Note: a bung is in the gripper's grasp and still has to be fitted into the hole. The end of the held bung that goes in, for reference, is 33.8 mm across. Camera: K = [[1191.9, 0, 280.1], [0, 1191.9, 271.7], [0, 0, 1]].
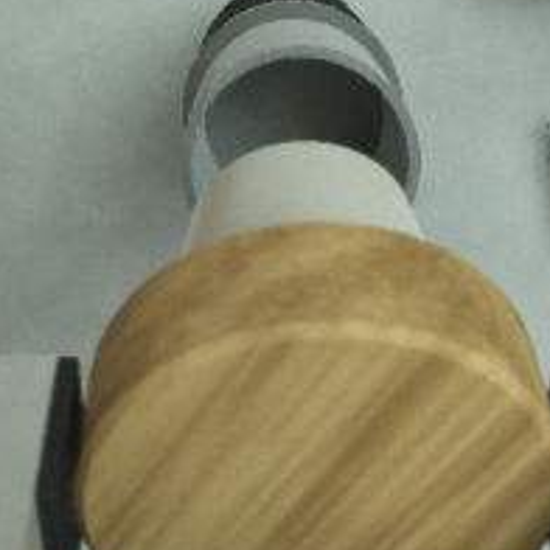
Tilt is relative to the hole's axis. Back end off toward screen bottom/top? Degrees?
Toward screen bottom, 21°

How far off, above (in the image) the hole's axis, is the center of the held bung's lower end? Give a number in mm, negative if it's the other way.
0
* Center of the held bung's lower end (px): (301, 236)
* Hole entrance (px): (300, 167)
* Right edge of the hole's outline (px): (409, 166)
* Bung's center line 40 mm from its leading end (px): (318, 477)
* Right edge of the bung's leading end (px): (412, 235)
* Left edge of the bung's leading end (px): (189, 238)
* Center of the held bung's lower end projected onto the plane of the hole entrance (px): (293, 167)
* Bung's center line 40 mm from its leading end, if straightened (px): (314, 349)
